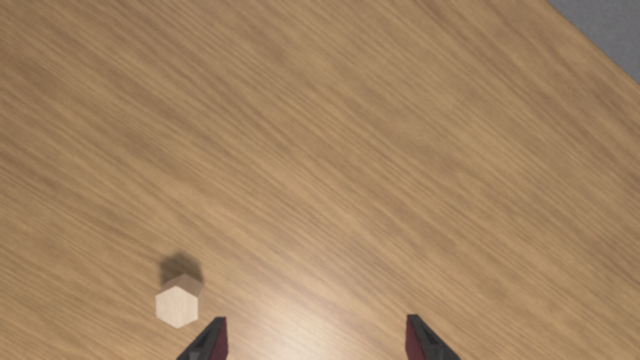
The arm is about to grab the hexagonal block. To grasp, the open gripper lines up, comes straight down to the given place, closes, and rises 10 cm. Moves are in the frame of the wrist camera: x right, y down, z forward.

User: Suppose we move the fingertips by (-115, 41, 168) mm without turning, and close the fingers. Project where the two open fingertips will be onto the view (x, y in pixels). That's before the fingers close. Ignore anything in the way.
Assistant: (128, 303) and (210, 302)

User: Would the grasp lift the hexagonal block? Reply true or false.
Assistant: true

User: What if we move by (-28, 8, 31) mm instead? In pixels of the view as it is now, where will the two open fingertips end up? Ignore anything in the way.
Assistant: (178, 325) and (324, 323)

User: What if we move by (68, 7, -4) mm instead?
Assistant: (422, 359) and (605, 356)

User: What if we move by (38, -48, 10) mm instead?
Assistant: (334, 196) and (500, 195)

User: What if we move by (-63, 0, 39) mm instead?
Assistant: (108, 300) and (248, 299)

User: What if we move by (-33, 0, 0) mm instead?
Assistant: (134, 334) and (312, 332)

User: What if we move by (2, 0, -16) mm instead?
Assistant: (222, 354) and (423, 351)

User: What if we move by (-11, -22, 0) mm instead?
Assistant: (196, 272) and (374, 269)
